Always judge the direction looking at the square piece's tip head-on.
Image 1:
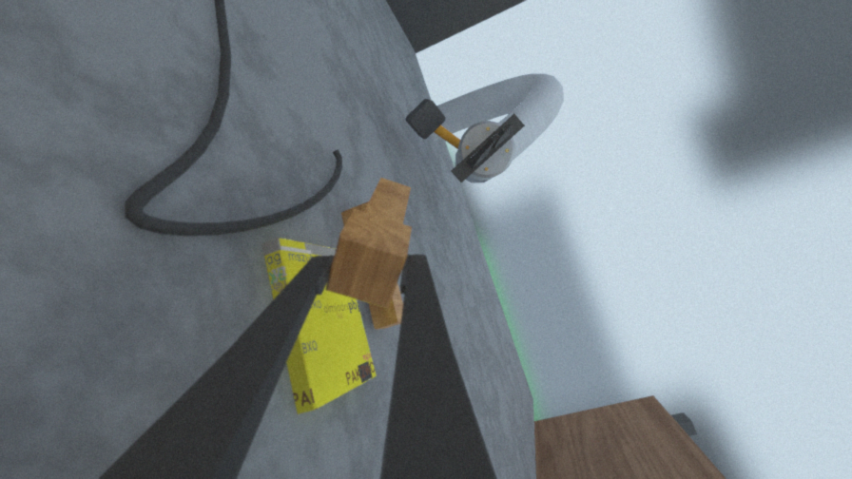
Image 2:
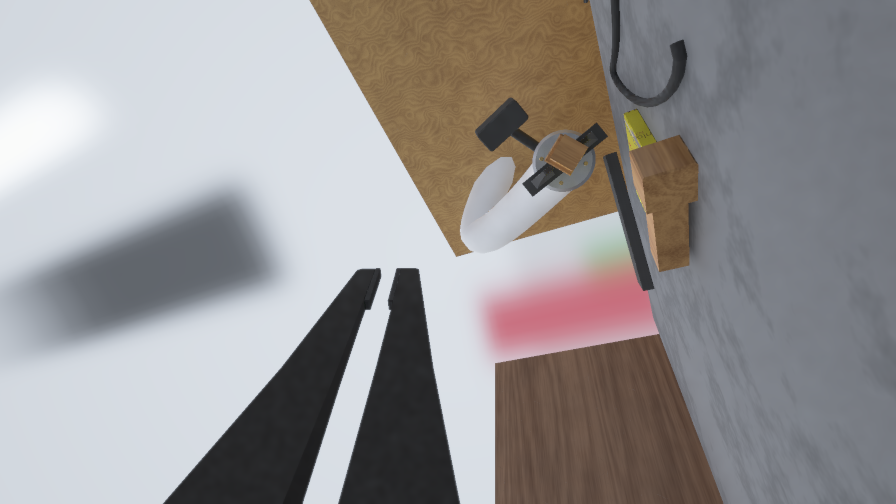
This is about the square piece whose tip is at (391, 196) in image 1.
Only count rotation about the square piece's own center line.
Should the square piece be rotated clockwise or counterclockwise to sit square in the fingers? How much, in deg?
Clockwise, 20°

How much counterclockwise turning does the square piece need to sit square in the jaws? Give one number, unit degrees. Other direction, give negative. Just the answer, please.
-20
